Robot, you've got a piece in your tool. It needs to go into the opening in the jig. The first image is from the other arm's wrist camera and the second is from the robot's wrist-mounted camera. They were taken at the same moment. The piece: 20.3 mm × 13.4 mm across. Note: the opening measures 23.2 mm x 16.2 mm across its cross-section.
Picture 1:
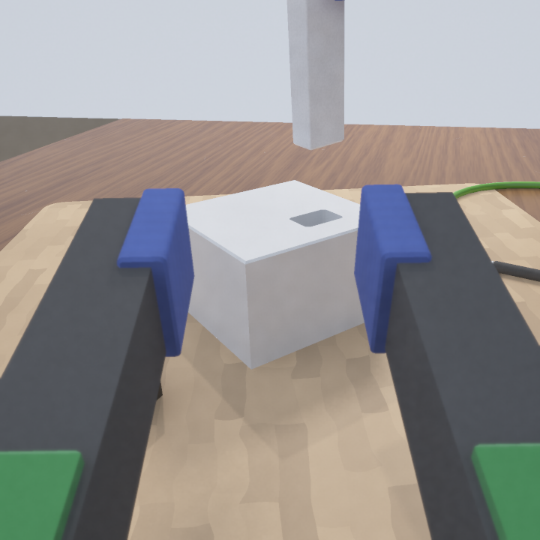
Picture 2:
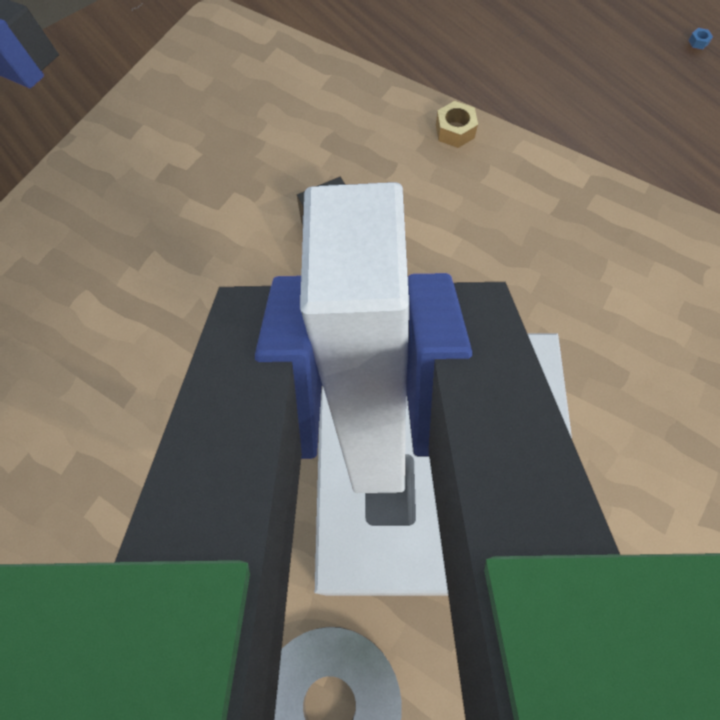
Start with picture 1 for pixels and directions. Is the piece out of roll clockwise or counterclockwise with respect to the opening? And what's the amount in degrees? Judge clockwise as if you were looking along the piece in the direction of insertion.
counterclockwise, 1 degree
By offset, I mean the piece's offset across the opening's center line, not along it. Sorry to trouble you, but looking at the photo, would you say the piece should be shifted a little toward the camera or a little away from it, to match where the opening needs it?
away
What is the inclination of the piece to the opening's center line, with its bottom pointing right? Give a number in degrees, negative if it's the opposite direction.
1
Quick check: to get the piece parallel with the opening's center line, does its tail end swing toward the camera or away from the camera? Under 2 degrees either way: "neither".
away
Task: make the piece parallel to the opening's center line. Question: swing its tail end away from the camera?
yes
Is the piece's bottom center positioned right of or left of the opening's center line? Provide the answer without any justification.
right
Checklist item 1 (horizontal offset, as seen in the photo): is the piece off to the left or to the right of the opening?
Right
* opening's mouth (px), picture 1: [316, 217]
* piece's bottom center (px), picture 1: [318, 143]
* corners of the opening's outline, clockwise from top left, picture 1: [287, 218], [324, 208], [344, 217], [307, 227]
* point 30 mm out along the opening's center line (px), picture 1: [316, 158]
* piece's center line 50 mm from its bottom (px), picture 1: [316, 25]
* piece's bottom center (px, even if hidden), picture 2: [377, 455]
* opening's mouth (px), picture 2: [390, 489]
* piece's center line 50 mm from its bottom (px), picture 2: [368, 378]
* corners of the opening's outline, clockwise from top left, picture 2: [365, 453], [414, 453], [416, 525], [365, 525]
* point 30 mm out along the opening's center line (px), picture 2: [394, 470]
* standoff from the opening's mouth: 38.3 mm
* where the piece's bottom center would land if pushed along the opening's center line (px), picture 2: [375, 482]
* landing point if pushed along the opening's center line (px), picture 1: [318, 221]
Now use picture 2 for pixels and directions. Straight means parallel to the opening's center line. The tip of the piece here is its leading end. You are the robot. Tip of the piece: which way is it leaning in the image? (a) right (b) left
a
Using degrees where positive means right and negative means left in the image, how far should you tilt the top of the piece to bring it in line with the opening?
3°
